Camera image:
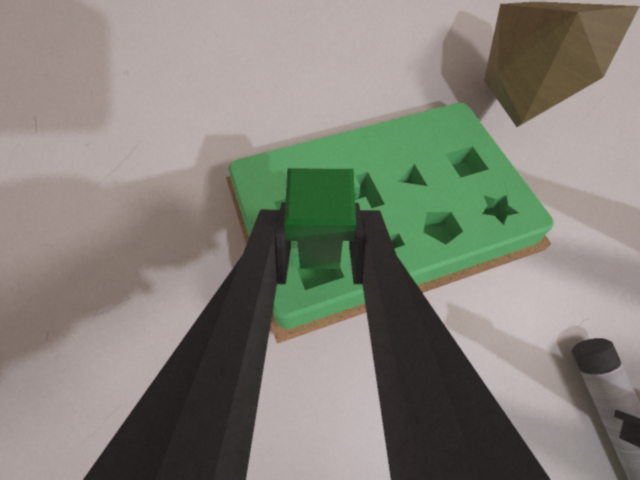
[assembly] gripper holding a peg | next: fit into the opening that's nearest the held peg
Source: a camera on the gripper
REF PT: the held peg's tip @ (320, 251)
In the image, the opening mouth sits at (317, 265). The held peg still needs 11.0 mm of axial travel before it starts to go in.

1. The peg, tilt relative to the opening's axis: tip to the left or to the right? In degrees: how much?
0°
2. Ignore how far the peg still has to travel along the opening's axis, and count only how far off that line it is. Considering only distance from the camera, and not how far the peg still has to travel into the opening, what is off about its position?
It is too close to the camera
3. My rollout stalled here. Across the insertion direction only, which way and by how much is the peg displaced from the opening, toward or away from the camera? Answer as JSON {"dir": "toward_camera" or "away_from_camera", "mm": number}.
{"dir": "toward_camera", "mm": 0.7}
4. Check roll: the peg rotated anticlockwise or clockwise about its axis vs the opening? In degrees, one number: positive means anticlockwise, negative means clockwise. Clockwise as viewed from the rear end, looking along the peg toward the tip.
-20
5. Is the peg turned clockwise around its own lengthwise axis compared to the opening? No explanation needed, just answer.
yes
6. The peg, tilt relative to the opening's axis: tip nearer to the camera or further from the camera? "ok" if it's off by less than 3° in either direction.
ok
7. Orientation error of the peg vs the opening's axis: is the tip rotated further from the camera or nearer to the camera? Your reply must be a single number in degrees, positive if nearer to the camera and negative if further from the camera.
-1
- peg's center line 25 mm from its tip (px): (320, 202)
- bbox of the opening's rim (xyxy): [292, 243, 344, 290]
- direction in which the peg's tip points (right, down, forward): [-0.02, 0.49, 0.87]
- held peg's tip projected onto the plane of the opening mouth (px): (319, 267)
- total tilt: 1°
